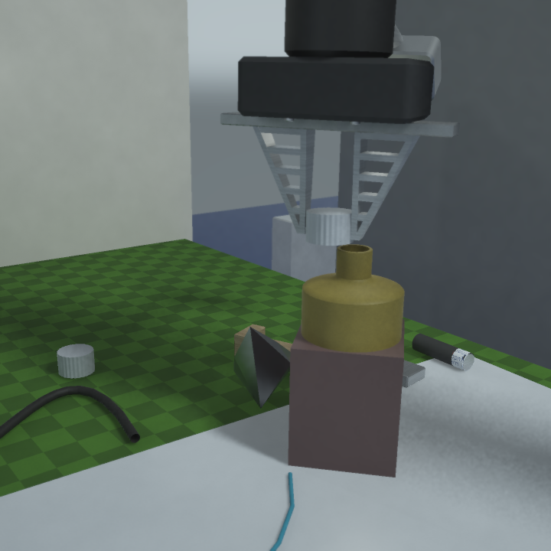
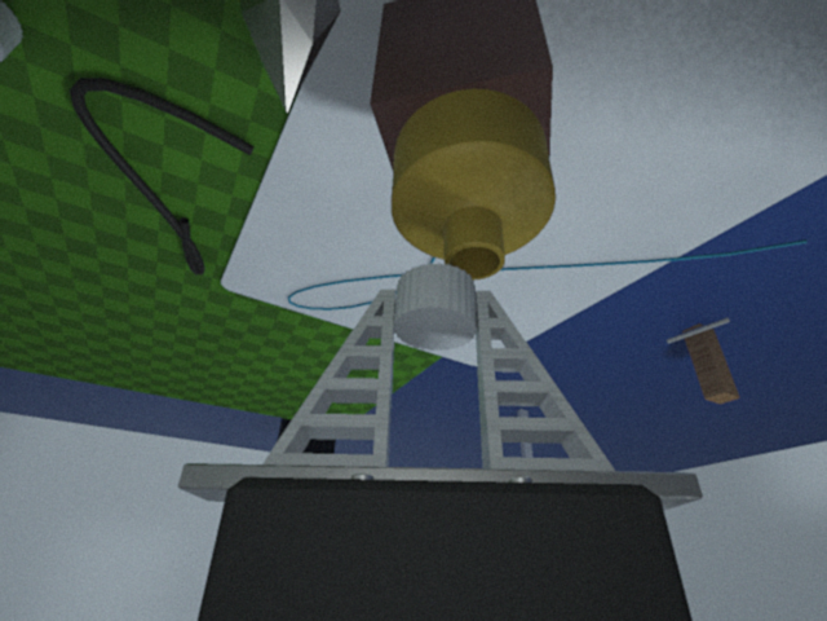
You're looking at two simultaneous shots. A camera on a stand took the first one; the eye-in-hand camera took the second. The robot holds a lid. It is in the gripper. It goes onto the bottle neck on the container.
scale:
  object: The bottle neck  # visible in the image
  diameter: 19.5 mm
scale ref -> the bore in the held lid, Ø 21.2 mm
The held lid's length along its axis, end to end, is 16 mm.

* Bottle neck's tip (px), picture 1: (354, 248)
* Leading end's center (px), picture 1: (329, 240)
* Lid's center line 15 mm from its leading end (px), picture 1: (330, 213)
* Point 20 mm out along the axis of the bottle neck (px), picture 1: (356, 212)
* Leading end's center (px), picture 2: (436, 288)
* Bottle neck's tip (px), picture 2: (474, 263)
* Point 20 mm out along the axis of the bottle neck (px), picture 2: (477, 316)
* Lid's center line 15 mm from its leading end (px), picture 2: (434, 327)
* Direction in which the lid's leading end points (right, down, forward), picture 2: [0.05, -0.83, 0.56]
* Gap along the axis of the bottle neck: 4.7 mm
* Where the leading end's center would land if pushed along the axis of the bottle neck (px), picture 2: (436, 277)
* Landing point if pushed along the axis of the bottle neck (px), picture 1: (329, 249)

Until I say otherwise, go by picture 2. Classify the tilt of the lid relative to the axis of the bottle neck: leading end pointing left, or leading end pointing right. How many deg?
Right, 1 degree

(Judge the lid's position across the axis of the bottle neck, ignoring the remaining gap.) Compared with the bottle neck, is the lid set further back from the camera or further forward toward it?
Further back

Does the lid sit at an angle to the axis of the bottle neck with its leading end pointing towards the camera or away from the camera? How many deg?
Away, 2 degrees

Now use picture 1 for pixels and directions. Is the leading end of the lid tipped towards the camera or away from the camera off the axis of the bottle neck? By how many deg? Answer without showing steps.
Towards, 2 degrees

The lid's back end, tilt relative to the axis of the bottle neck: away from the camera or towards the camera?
Away
